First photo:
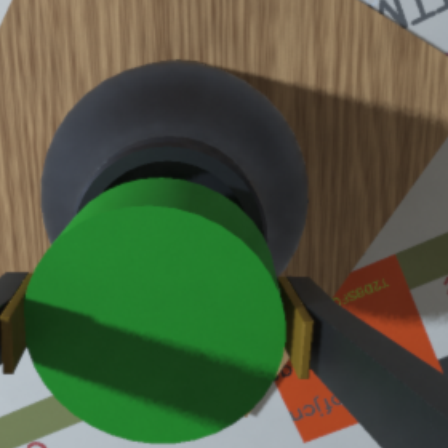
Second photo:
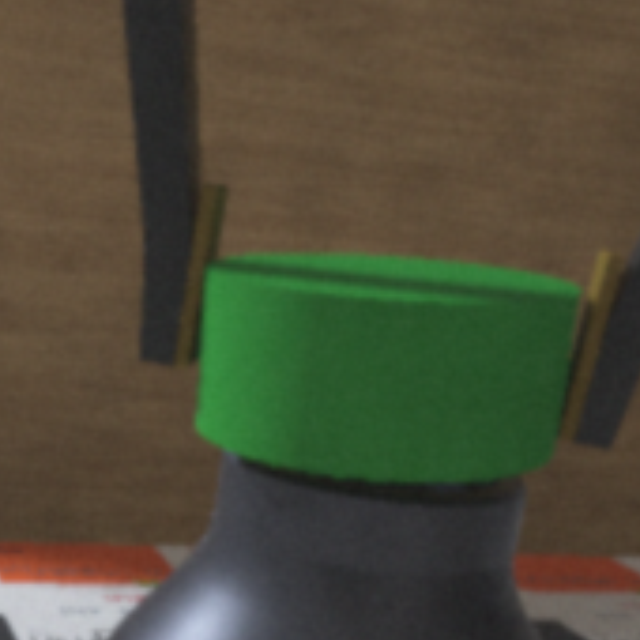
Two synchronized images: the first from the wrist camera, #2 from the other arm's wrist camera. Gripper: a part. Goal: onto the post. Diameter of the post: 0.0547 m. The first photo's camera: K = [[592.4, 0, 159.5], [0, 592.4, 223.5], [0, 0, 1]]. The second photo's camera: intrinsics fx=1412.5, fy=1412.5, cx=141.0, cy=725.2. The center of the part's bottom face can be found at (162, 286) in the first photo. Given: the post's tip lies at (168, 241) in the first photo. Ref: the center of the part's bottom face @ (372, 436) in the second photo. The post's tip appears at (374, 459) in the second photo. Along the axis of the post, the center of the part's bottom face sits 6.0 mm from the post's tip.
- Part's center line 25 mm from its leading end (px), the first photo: (152, 330)
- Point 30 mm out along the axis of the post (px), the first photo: (162, 281)
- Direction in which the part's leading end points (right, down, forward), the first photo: [0.10, -0.30, 0.95]
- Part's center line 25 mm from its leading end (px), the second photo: (389, 284)
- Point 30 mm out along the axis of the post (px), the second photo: (404, 285)
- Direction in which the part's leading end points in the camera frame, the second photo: [-0.05, 0.91, 0.41]
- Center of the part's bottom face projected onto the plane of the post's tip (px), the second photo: (366, 470)
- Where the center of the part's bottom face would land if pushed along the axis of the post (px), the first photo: (163, 278)
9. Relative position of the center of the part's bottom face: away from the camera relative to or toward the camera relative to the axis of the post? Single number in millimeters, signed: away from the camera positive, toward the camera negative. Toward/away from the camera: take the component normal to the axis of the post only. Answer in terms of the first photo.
+11
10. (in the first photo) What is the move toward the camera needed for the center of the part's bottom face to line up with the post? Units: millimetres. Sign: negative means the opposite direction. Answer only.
+11
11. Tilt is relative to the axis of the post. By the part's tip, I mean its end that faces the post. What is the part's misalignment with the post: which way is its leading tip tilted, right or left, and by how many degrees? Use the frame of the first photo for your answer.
Right, 3 degrees
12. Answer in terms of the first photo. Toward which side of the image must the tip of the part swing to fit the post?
Left
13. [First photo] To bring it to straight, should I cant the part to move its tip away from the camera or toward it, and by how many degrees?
Tip away from the camera, 2°
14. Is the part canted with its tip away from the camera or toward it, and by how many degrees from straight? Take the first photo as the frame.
Tip toward the camera, 2°
